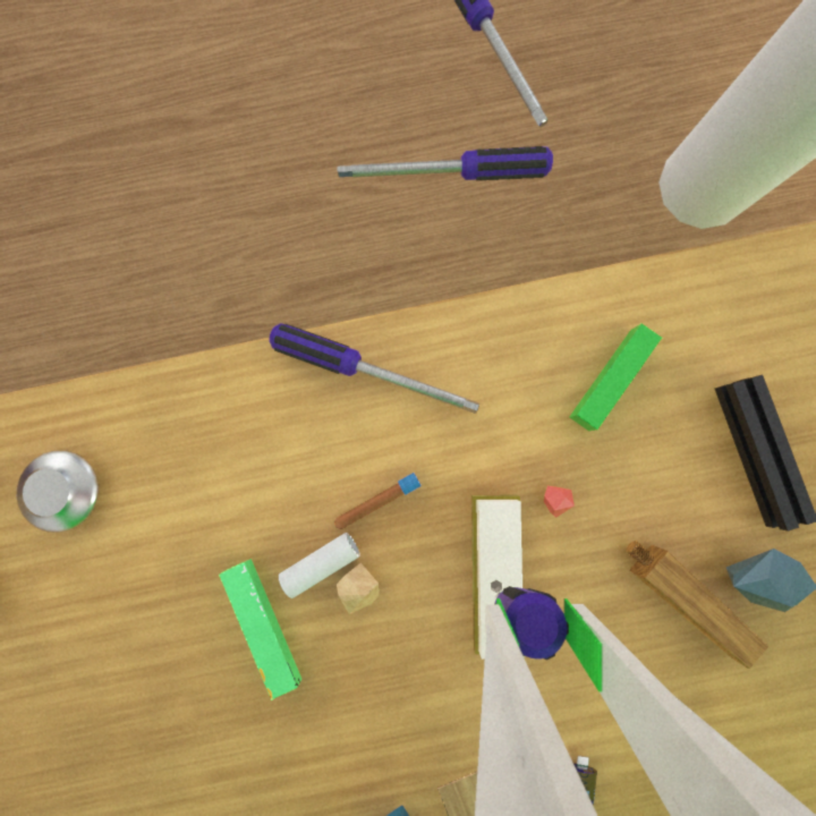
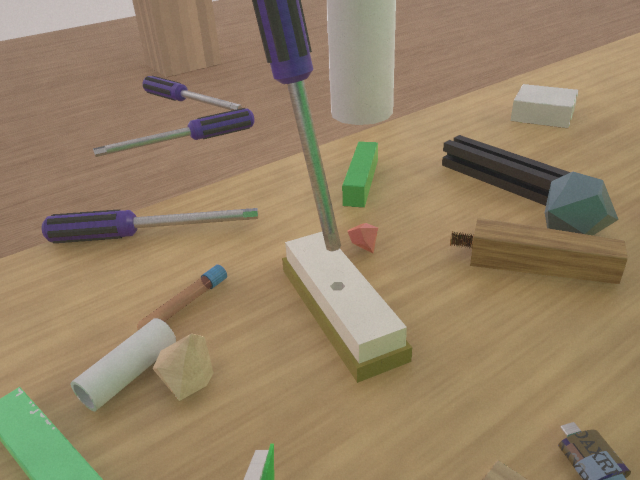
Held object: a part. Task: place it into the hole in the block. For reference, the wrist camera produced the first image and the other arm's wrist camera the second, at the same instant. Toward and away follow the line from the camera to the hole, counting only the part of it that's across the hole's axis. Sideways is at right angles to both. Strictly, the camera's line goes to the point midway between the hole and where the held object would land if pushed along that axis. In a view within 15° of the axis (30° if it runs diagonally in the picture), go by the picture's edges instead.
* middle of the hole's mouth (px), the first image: [496, 586]
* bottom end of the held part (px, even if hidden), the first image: [500, 598]
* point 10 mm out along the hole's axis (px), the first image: [498, 590]
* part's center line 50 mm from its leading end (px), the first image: [508, 604]
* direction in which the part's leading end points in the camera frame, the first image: [0.10, 0.29, 0.95]
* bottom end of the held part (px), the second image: [334, 248]
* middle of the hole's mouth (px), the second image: [337, 286]
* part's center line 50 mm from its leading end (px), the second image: [312, 153]
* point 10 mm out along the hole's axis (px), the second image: [337, 271]
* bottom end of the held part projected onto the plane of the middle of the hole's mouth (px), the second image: [335, 287]
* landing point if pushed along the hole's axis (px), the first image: [494, 587]
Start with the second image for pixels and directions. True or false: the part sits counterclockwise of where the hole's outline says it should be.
True.
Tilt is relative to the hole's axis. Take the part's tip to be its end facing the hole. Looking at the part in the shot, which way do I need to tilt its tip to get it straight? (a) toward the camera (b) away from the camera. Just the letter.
b
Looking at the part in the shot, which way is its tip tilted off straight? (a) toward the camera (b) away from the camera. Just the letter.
a
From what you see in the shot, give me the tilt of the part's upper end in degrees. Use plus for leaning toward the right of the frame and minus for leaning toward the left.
-10°
